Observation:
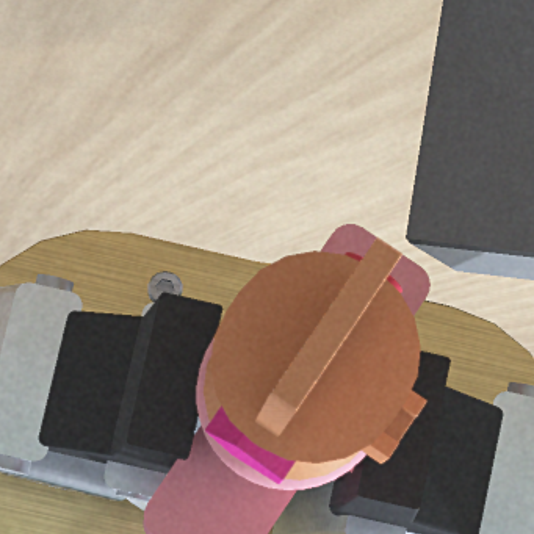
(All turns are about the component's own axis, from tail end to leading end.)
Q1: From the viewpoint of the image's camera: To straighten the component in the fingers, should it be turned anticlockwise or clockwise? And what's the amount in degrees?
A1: Anticlockwise, 22°
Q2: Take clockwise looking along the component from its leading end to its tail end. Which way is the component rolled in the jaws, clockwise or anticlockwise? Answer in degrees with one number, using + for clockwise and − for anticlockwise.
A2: +22
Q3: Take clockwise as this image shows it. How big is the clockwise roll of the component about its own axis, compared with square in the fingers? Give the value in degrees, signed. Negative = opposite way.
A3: +22
